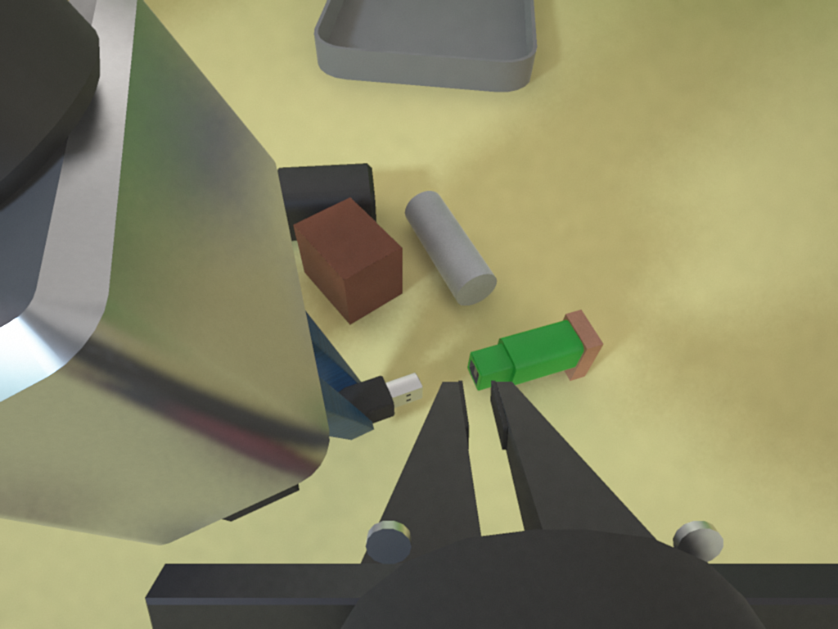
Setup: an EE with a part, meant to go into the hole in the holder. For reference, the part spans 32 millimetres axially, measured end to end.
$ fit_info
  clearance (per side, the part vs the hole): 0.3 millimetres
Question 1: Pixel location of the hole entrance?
[473, 371]
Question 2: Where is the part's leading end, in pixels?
[419, 384]
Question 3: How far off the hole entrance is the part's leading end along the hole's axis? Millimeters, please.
22.0 mm
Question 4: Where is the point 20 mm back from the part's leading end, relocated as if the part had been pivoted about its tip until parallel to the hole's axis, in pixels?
[366, 399]
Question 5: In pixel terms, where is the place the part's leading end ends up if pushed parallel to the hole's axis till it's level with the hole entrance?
[474, 368]
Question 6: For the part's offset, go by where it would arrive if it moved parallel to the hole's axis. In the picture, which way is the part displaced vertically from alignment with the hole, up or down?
Up
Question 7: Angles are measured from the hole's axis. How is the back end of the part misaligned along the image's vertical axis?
Tilted down
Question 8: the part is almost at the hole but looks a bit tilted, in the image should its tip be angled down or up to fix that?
its tip should be angled down.
